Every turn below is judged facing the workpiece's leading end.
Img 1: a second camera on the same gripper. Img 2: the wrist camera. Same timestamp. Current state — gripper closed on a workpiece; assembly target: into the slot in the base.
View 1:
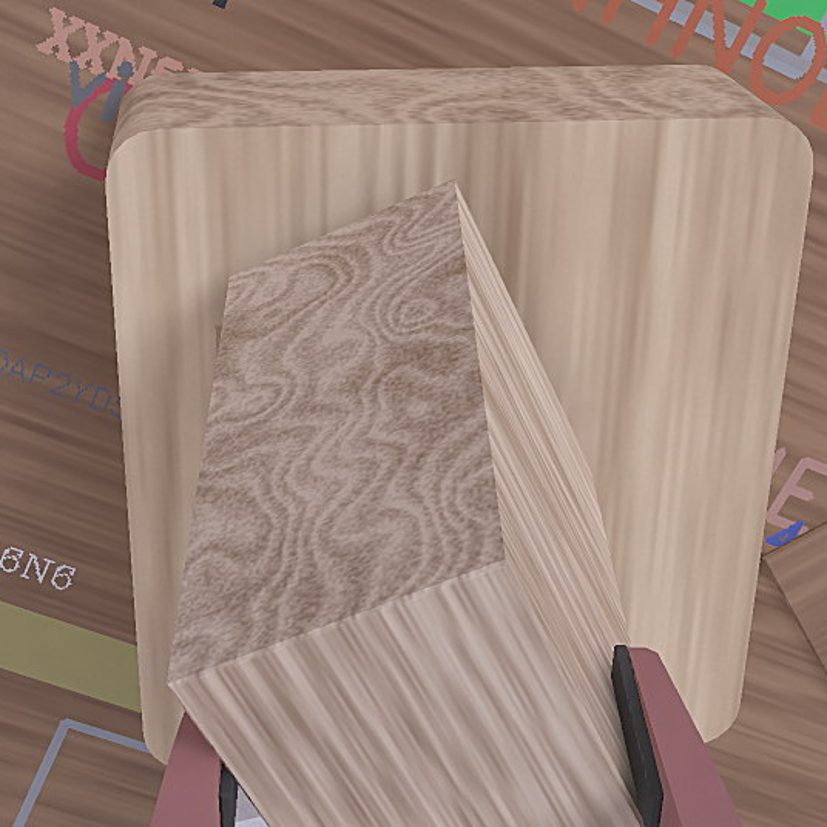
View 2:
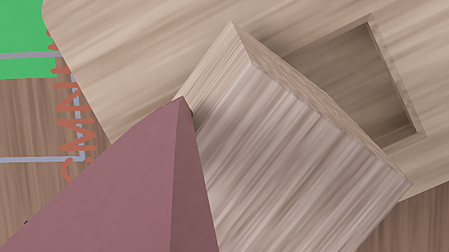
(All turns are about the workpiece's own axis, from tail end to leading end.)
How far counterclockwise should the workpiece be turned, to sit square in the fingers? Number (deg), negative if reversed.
+26

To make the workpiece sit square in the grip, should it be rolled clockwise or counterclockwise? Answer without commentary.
Counterclockwise
